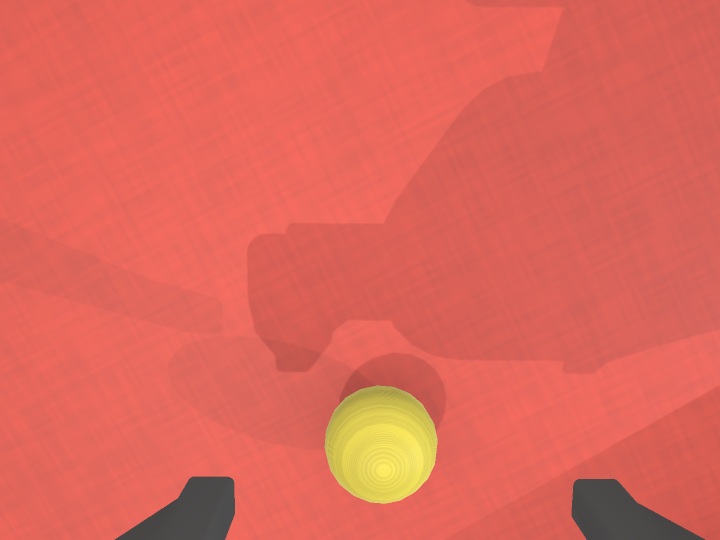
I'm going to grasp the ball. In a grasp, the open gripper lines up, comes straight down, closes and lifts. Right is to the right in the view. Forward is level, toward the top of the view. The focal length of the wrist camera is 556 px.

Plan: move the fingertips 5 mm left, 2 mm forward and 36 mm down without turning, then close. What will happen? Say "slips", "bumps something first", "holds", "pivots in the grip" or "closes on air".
holds

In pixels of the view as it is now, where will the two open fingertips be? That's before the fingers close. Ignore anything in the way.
(244, 419) and (502, 420)

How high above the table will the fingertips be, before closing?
13 mm

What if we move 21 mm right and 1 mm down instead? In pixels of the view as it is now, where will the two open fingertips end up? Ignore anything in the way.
(333, 494) and (666, 495)

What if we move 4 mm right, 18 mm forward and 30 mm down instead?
(275, 368) and (548, 370)

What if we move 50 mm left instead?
(0, 496) and (336, 498)
